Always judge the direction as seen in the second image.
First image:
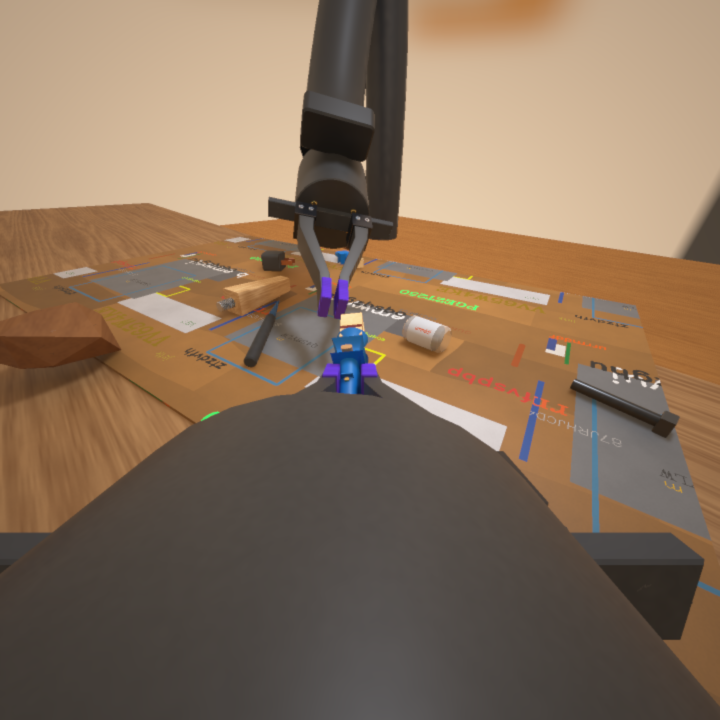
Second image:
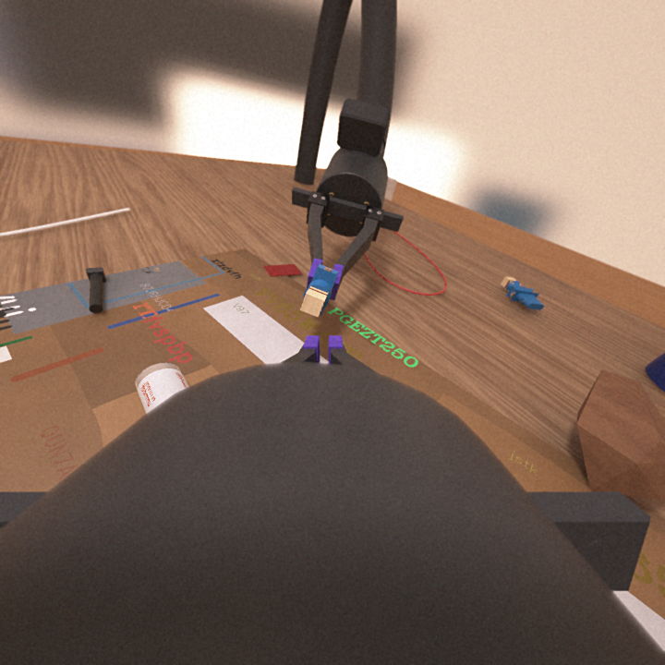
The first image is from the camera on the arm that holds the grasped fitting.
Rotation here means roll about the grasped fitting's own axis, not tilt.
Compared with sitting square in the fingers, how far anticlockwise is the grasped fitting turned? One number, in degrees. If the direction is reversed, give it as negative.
-7

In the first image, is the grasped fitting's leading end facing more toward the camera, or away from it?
away
